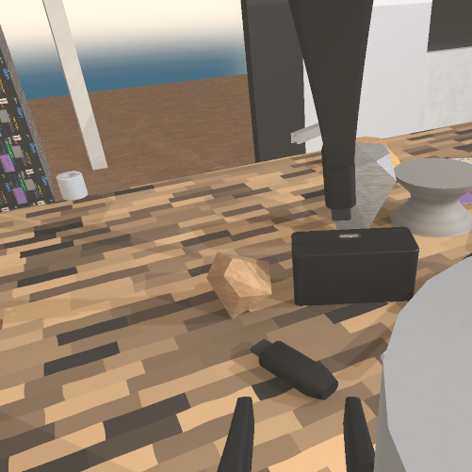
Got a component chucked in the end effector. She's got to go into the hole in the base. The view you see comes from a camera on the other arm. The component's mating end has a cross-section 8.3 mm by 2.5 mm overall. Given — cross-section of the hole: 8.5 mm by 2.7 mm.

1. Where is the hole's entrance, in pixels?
(349, 235)
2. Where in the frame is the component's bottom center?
(341, 219)
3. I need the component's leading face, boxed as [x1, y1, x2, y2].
[331, 217, 351, 221]
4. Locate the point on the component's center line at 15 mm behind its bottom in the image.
(339, 187)
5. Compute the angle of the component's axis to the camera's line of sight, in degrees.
59°
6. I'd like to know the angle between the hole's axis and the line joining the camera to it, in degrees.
63°
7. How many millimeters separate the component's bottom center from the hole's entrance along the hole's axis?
10.7 mm
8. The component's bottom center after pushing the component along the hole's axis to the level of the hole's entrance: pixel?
(341, 241)
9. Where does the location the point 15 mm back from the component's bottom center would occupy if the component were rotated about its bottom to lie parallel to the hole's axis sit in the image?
(342, 185)
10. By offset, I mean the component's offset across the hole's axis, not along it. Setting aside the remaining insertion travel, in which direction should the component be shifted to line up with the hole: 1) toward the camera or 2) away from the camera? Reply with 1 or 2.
2
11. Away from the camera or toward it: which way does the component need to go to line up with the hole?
away
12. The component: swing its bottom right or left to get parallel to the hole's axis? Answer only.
Left
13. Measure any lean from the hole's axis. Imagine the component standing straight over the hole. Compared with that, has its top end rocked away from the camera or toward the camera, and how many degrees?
Toward the camera, 6 degrees.
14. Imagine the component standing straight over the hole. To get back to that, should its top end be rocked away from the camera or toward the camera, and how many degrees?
Away from the camera, 6 degrees.
